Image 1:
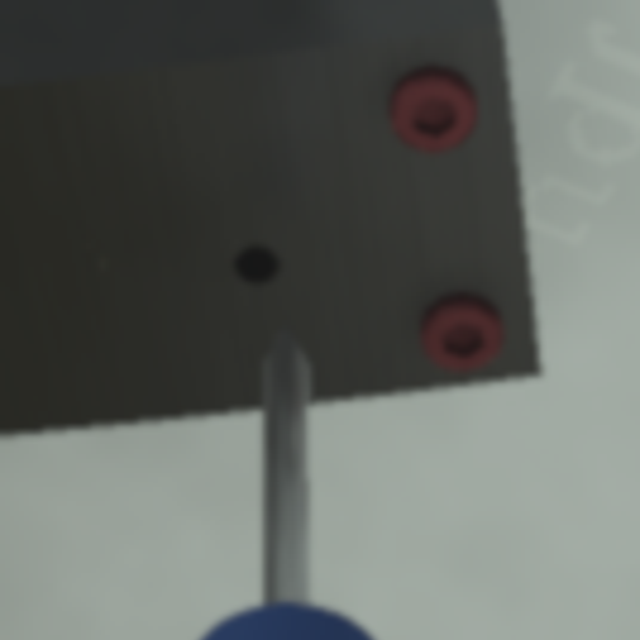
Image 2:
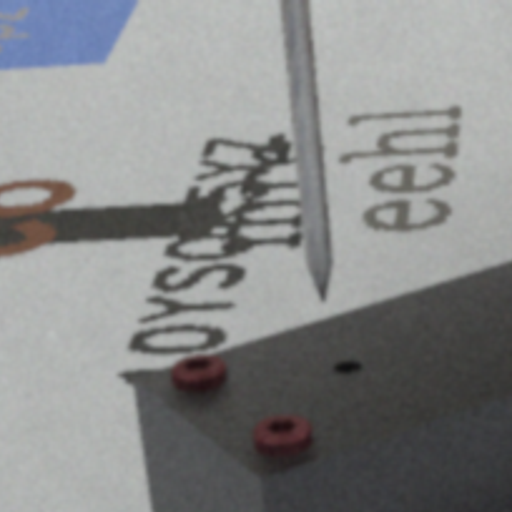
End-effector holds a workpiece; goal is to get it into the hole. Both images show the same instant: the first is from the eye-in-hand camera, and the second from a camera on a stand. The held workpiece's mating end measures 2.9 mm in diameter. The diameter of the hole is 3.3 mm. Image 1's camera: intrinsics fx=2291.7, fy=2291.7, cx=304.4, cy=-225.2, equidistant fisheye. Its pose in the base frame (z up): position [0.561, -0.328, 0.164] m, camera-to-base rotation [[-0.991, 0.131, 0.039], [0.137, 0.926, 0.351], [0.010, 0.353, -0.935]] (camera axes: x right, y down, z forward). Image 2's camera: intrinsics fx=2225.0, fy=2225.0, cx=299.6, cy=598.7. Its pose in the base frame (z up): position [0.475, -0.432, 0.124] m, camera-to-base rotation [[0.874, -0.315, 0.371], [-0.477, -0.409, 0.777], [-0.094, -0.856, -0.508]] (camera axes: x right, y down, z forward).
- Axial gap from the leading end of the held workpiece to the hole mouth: 7.9 mm
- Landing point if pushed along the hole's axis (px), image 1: (284, 266)
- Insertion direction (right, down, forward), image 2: [0.09, 0.86, 0.51]
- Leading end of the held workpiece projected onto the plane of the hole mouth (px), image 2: (329, 371)
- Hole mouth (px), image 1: (256, 265)
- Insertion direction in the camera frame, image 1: [-0.01, -0.35, 0.94]
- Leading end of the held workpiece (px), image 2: (323, 302)
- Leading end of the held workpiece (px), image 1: (285, 328)
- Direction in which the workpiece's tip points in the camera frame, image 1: [-0.01, -0.35, 0.94]
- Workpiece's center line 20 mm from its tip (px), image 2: (305, 117)
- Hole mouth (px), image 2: (347, 367)
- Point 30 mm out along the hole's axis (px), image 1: (253, 529)
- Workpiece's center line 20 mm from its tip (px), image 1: (286, 510)
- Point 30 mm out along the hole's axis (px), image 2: (323, 94)
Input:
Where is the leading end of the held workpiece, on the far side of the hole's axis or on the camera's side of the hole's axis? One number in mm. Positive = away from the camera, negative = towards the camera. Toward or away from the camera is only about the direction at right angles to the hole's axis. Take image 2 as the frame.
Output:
-0.5
